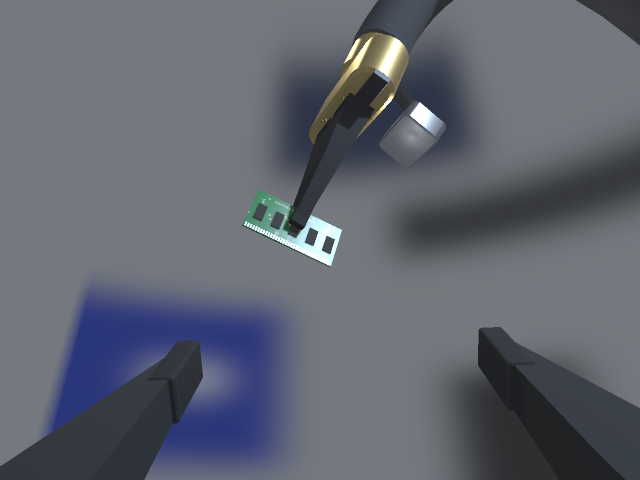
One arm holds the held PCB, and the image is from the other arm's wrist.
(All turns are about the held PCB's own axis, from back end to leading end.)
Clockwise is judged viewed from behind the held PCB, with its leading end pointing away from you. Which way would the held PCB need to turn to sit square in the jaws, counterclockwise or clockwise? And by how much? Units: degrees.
counterclockwise, 4.5 degrees
